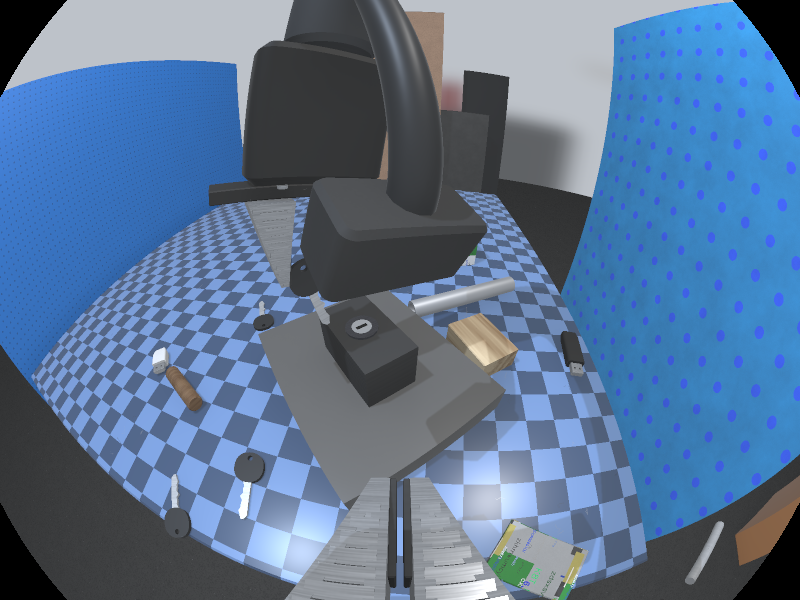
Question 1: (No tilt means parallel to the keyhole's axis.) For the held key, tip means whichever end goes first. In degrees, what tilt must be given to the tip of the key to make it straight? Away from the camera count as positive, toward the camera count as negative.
-4°

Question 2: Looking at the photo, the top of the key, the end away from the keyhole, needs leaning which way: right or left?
right

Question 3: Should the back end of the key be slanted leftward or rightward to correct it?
It should be slanted rightward.

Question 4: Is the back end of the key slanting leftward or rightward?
It slants leftward.

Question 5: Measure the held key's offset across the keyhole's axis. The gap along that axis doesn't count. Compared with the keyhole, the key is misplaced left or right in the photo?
Left
